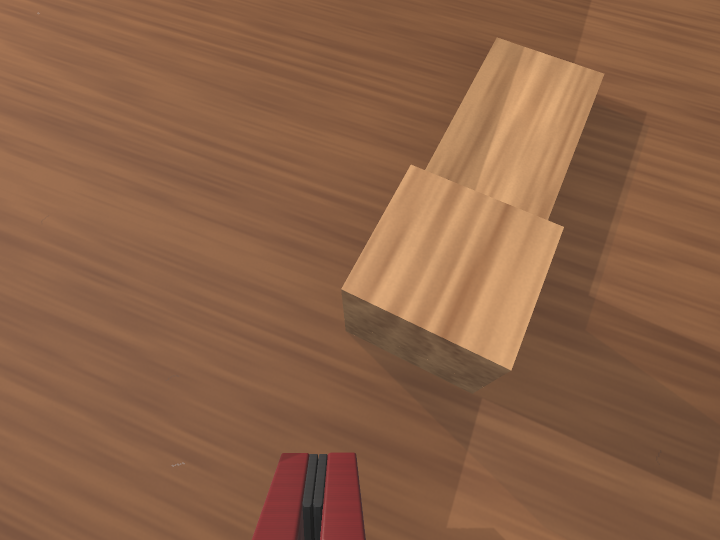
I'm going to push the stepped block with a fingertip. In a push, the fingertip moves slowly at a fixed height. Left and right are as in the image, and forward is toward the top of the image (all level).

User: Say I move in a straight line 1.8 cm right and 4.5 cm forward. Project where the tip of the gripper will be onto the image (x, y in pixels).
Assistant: [386, 310]

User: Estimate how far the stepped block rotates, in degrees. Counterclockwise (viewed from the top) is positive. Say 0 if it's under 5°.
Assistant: 0
